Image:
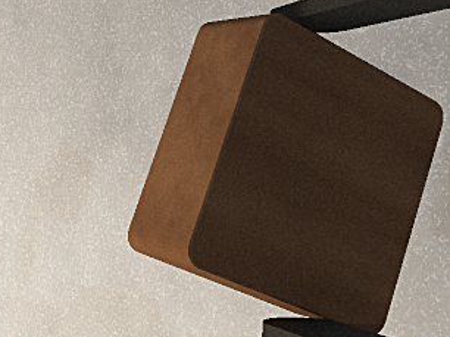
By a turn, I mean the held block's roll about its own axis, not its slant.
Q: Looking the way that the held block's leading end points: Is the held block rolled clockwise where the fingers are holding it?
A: yes
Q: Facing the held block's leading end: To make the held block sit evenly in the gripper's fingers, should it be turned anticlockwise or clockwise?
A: clockwise
